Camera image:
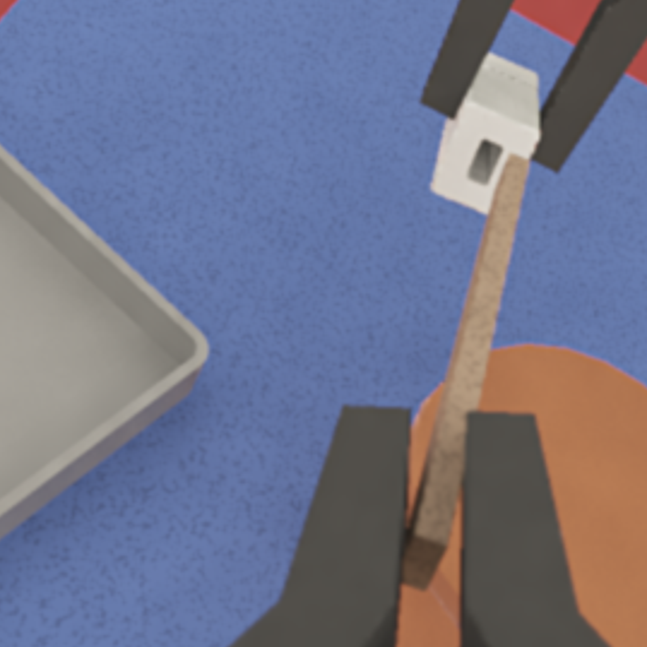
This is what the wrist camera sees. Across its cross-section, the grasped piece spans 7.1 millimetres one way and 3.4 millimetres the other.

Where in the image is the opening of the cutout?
(484, 162)
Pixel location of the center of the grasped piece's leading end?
(511, 175)
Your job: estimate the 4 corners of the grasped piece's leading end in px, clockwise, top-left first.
(509, 151), (530, 159), (514, 199), (493, 191)
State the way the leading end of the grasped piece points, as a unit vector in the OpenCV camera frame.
[0.14, -0.60, 0.79]
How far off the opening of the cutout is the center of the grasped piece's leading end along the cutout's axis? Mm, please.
28.0 mm
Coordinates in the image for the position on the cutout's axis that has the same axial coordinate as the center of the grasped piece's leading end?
(478, 219)
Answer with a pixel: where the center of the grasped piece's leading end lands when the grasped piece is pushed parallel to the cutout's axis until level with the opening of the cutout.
(513, 123)
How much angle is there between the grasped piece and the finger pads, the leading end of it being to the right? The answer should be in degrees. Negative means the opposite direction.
+8
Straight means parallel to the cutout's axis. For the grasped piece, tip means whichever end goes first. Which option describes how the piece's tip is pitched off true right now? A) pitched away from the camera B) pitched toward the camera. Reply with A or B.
B
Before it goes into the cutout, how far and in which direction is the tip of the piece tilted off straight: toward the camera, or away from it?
9° toward the camera
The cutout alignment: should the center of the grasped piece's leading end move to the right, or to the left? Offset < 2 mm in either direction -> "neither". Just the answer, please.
Left
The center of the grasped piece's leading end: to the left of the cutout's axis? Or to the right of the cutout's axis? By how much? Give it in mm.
Right, 4.5 mm
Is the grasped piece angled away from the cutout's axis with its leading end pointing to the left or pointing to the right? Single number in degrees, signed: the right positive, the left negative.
+5
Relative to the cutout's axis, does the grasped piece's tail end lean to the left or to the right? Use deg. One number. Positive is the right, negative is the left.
-5
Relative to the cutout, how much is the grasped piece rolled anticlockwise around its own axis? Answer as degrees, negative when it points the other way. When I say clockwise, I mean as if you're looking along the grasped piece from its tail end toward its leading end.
+3
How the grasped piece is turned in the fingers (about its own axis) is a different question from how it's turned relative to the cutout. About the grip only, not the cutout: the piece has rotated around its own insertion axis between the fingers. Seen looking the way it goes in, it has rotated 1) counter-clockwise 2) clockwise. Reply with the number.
2
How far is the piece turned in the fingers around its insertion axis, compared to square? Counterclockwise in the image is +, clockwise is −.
-16°
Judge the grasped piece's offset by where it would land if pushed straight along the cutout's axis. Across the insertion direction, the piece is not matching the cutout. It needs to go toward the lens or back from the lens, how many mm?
Back from the lens, 7.3 mm.
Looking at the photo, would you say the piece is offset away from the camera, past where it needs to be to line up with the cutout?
No
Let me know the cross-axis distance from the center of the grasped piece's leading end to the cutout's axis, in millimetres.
8.6 mm
